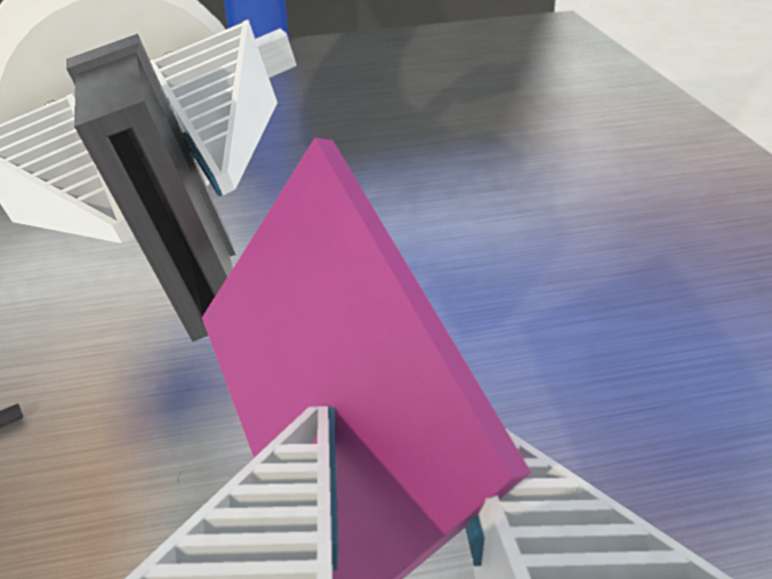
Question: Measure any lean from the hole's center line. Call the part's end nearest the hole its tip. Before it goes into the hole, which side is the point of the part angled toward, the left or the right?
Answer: It's angled toward the left.

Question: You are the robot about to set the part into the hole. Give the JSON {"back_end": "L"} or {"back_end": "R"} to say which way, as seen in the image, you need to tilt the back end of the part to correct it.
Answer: {"back_end": "L"}

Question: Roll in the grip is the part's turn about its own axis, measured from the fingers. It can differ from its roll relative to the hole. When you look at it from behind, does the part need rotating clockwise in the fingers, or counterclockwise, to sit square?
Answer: counterclockwise

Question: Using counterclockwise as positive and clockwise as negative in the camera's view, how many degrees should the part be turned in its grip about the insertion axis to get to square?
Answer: +31°

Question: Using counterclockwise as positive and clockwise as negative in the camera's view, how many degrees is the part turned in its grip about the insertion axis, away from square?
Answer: -31°

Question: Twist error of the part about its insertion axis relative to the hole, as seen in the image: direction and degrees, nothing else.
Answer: clockwise 40°

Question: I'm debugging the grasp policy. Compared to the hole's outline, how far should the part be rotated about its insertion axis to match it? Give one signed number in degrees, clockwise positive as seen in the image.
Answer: -40°

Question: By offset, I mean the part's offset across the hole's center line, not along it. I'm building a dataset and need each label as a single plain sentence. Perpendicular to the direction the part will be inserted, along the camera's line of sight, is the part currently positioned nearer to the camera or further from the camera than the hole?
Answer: It is positioned nearer to the camera.

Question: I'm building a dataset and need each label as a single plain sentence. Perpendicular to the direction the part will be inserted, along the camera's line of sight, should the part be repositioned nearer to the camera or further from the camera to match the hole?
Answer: It should be repositioned further from the camera.

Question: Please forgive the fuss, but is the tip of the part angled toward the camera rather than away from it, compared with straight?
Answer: Yes

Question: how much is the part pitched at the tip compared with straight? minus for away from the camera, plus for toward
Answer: +19°

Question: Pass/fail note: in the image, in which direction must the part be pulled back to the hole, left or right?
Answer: Left

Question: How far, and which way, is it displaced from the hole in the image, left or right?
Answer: 18 mm right
